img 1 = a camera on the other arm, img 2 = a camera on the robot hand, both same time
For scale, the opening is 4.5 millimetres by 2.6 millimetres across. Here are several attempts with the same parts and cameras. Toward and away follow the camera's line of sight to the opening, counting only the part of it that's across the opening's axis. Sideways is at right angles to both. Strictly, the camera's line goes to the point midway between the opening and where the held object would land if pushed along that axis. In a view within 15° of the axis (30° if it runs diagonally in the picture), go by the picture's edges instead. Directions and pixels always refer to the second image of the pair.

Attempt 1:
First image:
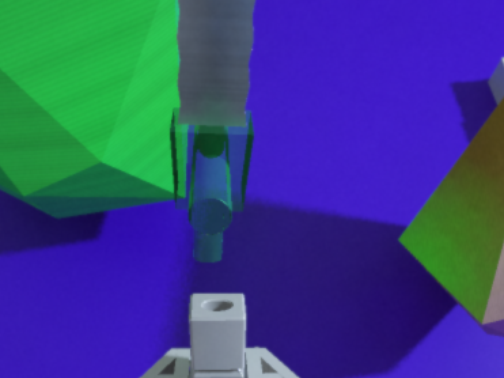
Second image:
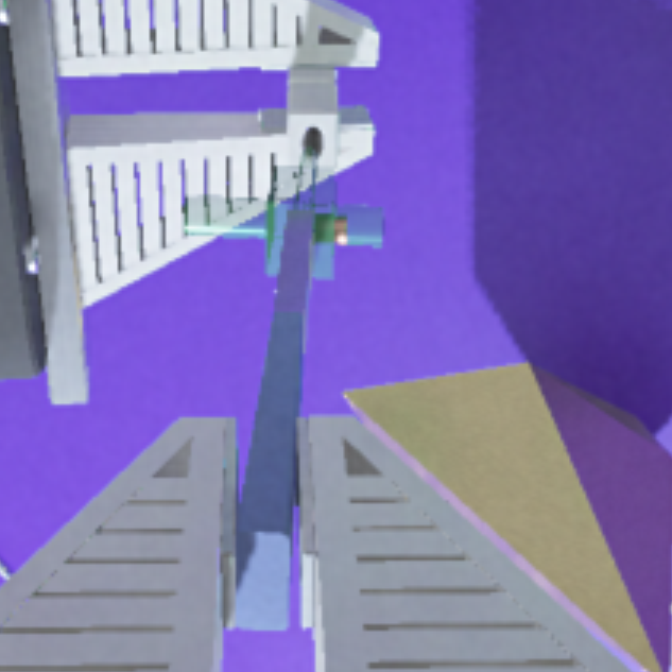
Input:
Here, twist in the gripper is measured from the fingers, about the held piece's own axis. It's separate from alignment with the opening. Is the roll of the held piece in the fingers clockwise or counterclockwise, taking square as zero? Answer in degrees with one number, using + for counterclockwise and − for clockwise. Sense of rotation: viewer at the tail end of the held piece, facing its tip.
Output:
0
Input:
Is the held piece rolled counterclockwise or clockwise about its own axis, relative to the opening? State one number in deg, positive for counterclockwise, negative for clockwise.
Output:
0
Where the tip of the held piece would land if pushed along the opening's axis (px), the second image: (307, 133)

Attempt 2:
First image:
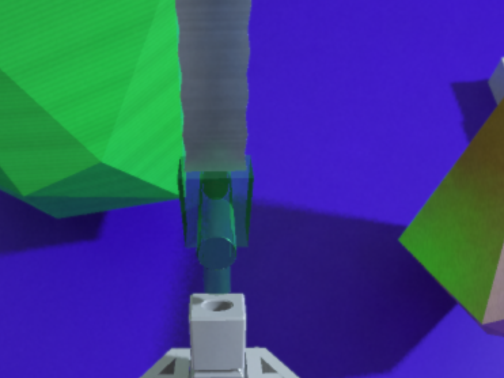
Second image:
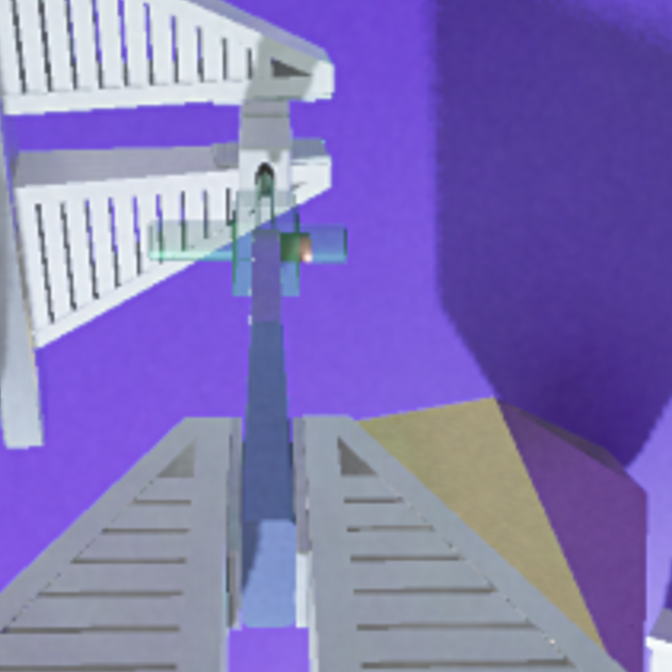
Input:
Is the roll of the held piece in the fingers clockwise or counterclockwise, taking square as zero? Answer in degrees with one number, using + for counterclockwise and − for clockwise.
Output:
0
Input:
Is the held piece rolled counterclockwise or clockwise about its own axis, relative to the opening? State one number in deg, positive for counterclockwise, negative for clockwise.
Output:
0
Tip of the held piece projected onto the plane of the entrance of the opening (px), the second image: (265, 179)

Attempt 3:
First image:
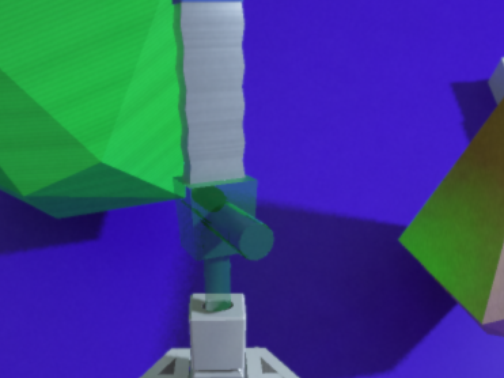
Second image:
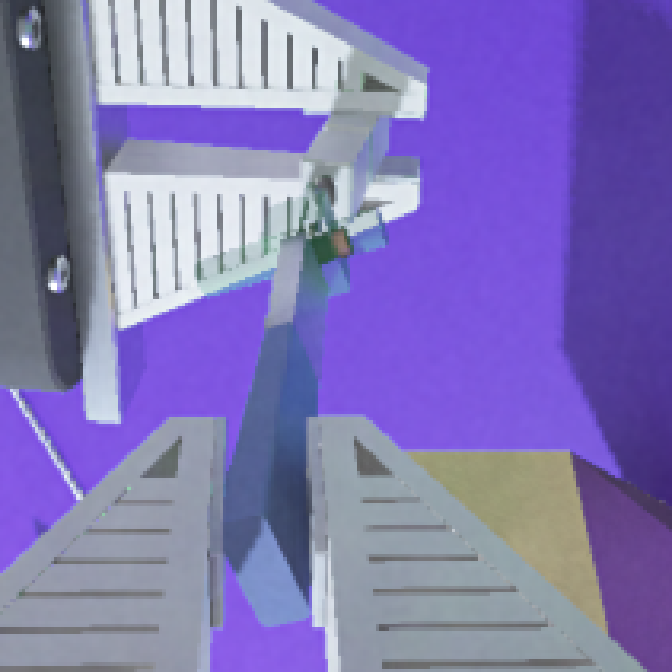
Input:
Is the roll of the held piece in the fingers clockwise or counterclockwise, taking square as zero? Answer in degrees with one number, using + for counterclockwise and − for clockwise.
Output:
21
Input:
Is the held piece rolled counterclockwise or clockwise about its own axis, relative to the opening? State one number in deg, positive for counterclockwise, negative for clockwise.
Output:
21
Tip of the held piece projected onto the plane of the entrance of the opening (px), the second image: (315, 193)
